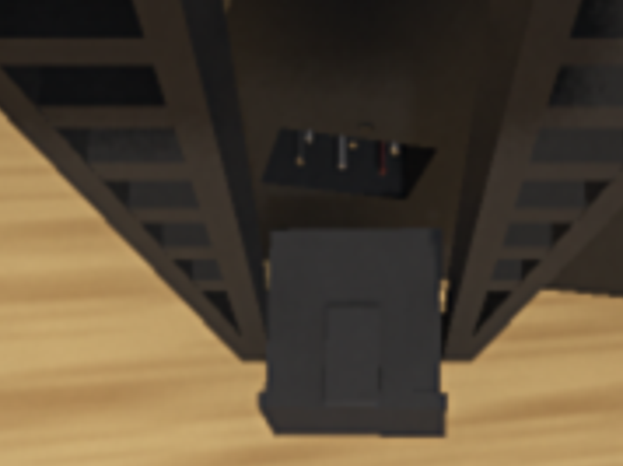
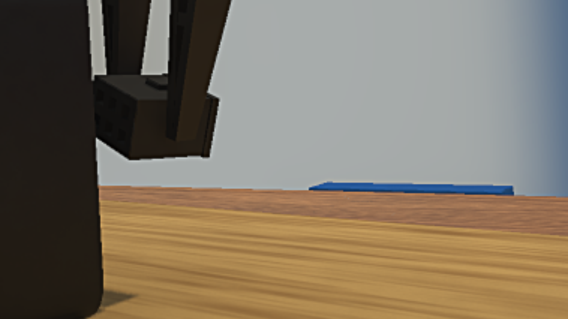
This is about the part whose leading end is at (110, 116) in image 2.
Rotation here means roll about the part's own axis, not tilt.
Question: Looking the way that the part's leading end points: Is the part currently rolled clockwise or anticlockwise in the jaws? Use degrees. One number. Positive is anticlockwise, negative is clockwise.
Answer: 4
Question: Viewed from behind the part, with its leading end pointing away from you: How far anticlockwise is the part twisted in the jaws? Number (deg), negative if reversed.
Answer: 4
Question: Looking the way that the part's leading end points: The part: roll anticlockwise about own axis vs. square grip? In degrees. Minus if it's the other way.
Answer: 4
